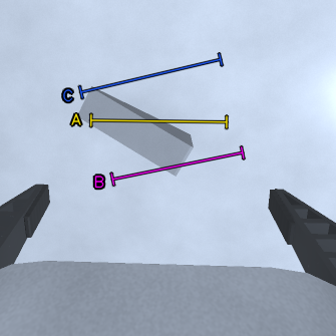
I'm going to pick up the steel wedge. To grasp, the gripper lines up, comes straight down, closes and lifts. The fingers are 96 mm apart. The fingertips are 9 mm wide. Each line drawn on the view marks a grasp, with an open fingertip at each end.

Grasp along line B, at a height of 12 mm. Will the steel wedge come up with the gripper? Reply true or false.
false
